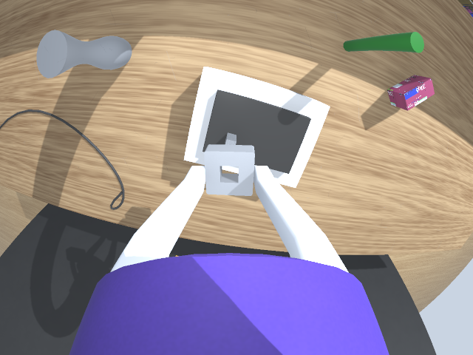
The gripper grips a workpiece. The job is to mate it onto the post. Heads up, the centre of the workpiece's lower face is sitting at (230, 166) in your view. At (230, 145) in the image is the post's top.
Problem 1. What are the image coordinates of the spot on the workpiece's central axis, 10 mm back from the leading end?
(229, 172)

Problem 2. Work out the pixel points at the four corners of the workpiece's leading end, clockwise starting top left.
(207, 144), (254, 145), (252, 186), (209, 184)

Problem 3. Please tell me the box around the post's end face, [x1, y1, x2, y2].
[224, 139, 236, 150]

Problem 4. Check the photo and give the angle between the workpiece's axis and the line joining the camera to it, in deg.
25 deg

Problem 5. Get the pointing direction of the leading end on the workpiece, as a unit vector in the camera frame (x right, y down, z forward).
[0.07, -0.47, 0.88]

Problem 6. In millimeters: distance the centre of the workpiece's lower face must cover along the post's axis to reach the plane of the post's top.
Unclear from this far: about 29 to 50 mm. A closer look would help.

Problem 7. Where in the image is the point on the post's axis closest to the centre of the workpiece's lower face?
(228, 167)

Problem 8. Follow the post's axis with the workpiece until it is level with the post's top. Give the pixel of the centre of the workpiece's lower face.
(231, 143)

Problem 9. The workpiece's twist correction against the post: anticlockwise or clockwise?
The twist correction is clockwise.
